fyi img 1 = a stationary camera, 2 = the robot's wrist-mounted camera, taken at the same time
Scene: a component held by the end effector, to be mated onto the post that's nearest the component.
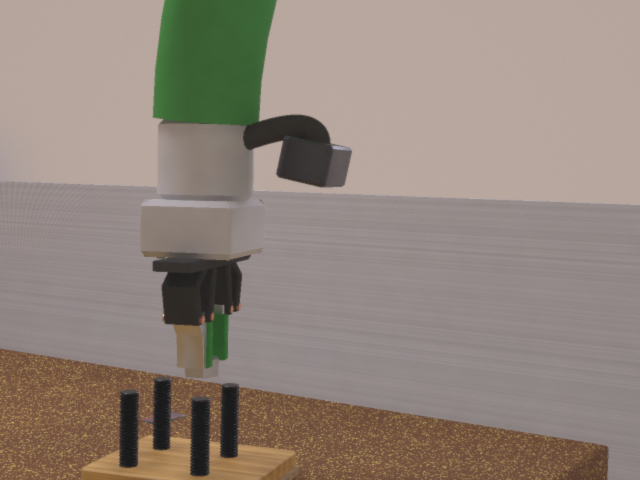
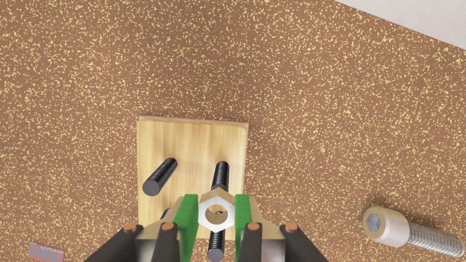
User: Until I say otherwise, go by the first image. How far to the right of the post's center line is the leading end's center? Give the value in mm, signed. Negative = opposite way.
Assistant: 0.0

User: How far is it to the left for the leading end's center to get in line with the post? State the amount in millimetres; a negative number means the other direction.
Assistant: 0.0

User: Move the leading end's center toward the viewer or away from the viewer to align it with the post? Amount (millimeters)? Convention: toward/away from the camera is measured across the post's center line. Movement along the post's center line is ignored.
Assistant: 0.0 mm
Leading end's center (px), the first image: [201, 374]
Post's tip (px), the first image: [200, 398]
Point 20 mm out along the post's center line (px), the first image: [201, 364]
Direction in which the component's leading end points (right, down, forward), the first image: [-0.02, 1.00, 0.06]
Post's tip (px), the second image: [219, 192]
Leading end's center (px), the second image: [217, 204]
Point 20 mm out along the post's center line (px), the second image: [217, 210]
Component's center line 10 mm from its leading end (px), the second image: [216, 214]
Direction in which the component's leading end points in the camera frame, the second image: [0.00, -0.20, 0.98]
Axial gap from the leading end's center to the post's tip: 14.0 mm
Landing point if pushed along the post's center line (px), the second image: [219, 192]
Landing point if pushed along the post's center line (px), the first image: [200, 398]
